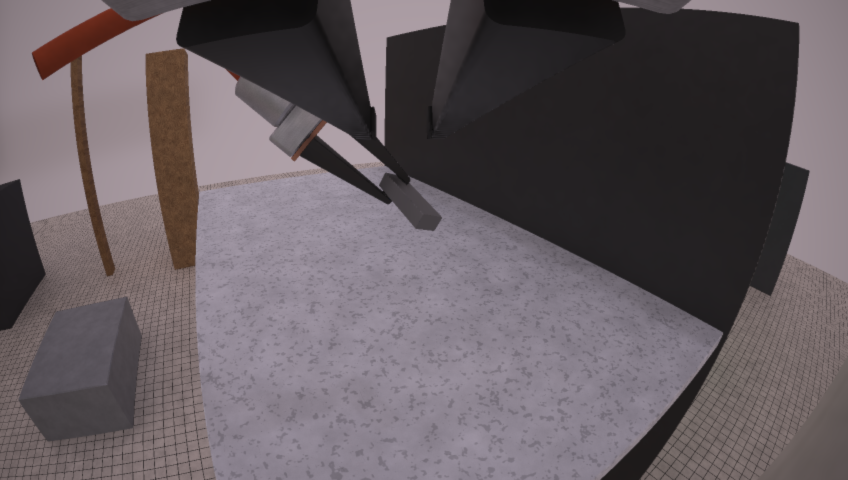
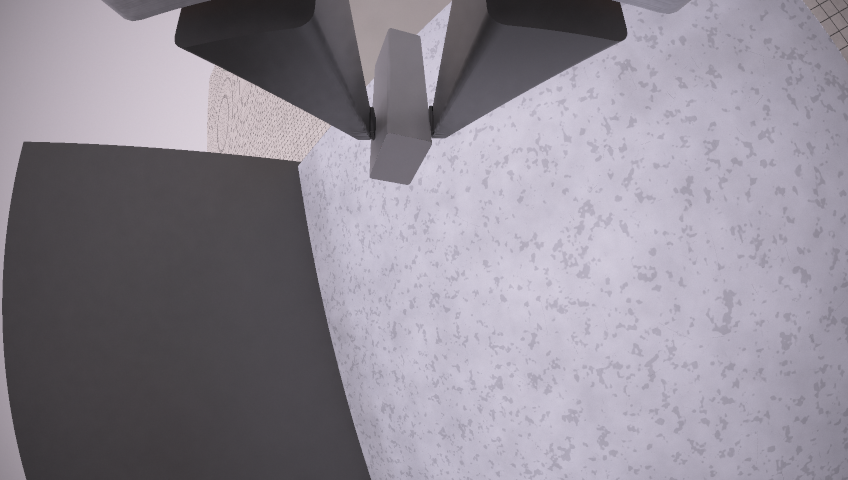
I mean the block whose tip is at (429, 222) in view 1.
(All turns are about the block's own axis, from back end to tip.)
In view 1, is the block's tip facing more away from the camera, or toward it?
toward
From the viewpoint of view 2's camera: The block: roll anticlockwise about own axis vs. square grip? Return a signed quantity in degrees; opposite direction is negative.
-18.9
